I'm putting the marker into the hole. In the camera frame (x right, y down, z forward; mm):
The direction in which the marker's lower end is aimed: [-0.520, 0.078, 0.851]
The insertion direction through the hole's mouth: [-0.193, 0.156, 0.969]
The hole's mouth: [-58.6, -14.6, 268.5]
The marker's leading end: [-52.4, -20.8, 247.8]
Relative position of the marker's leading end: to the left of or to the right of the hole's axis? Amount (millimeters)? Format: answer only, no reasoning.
right, 2.0 mm
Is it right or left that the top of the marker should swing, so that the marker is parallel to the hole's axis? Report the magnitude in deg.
left, 20 degrees
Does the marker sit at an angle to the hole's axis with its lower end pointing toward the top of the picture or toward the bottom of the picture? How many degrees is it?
up, 3 degrees
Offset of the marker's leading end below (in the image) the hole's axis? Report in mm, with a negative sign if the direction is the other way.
-2.7
